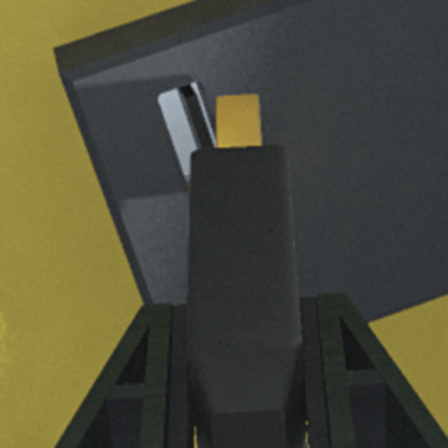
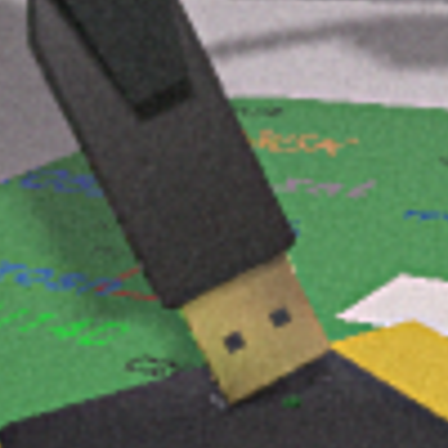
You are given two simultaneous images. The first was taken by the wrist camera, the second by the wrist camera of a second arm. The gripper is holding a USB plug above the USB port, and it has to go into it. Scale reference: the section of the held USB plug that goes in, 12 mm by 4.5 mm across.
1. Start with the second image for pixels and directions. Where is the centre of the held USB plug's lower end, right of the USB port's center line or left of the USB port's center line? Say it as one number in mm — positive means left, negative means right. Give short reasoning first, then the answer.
Tip at [277, 373], USB port at [269, 387]
Gap along the axis ≈ 3.3 mm
Pushed straight in, it lands at [280, 402]
Its miss has a component of 9.5 px right
Scale that way ≈ 9.55 px/mm
Offset = 9.5 / 9.55 = 1.0 mm
=> -1.0

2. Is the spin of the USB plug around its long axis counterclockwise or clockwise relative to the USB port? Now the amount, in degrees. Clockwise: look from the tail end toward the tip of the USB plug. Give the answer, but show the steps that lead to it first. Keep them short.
Across its tip, its midline runs from [225, 401] to [327, 345]
Matched to the USB port, that would run from [229, 403] to [323, 343]
So it's rolled about 13° clockwise
=> 13° clockwise

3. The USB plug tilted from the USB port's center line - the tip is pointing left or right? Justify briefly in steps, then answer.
Tip at [277, 373]
20 mm back along its center line: [192, 202]
If it were straight, that would be at [257, 188]
The difference has a component of 66.9 px left
At about 9.95 px/mm, that's 66.9 / 9.95 = 6.7 mm
Its tail end leans asin(6.7 / 20) = 20° that way, so its tip points right
=> Right

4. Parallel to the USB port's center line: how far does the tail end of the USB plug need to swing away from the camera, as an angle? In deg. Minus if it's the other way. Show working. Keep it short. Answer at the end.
If it were straight, the USB plug would be seen about 67° from end-on
It's seen about 73° from end-on
Its tail end leans 73 - 67 = 6° away from the camera, so its tip points toward the camera
=> -6

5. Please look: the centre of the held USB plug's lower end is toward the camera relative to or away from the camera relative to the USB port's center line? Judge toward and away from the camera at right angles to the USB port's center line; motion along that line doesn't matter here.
Toward
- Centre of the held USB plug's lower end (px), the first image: [240, 143]
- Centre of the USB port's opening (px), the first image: [198, 142]
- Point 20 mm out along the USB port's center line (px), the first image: [224, 189]
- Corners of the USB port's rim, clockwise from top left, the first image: [156, 95], [201, 79], [238, 188], [194, 203]
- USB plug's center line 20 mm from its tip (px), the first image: [244, 255]
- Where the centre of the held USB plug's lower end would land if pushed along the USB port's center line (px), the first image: [235, 136]
